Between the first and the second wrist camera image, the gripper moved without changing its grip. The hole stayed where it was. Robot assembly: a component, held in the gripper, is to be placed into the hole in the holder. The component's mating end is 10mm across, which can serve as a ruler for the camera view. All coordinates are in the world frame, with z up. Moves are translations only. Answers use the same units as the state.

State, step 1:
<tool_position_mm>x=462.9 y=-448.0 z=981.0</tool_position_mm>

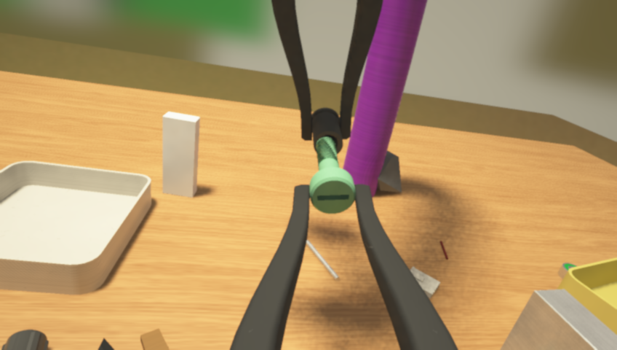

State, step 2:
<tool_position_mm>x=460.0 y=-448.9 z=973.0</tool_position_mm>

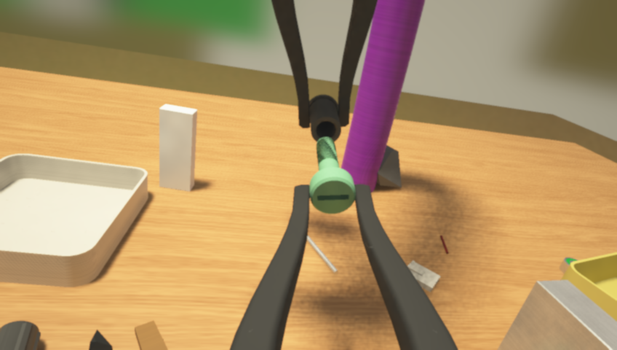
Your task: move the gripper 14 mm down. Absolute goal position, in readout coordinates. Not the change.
x=460.0 y=-448.9 z=959.0
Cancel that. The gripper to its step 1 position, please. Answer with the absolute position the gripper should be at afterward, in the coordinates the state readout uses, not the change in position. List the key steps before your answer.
Now at x=460.0 y=-448.9 z=973.0
Move by x=2.9 y=0.9 z=8.0
x: 460.0 + 2.9 = 462.9
y: -448.9 + 0.9 = -448.0
z: 973.0 + 8.0 = 981.0
Answer: x=462.9 y=-448.0 z=981.0
